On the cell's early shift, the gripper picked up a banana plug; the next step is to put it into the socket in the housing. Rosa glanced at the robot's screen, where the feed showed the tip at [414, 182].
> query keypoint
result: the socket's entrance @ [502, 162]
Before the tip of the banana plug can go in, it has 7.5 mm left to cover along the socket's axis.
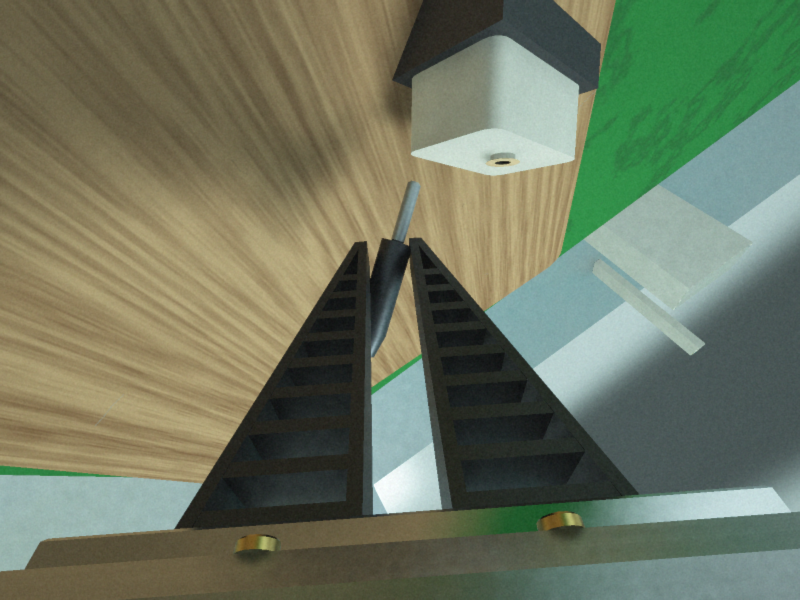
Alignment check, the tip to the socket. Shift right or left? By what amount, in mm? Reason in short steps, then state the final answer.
Tip at [414, 182], socket at [502, 162]
Gap along the axis ≈ 7.5 mm
Pushed straight in, it lands at [415, 155]
Its miss has a component of 87.7 px left
Scale that way ≈ 3.43 px/mm
Offset = 87.7 / 3.43 = 25.6 mm
Answer: Right, 25.6 mm
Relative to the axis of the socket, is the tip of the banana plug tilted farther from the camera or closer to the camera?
Farther
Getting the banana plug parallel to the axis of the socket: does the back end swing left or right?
Right
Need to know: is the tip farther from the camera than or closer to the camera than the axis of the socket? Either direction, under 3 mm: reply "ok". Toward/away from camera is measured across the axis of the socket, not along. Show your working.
Tip at [414, 182], socket at [502, 162]
Gap along the axis ≈ 7.5 mm
Pushed straight in, it lands at [415, 155]
Its miss has a component of 9.7 px closer to the camera
Scale that way ≈ 0.9 px/mm
Offset = 9.7 / 0.9 = 10.8 mm
Answer: Closer
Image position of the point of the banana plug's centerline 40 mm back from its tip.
[376, 314]
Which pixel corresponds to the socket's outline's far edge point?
[501, 164]
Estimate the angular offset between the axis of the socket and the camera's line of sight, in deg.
76°
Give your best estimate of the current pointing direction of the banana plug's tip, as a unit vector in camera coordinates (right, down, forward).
[0.28, -0.96, -0.08]
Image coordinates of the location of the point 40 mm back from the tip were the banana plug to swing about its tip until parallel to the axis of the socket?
[412, 319]
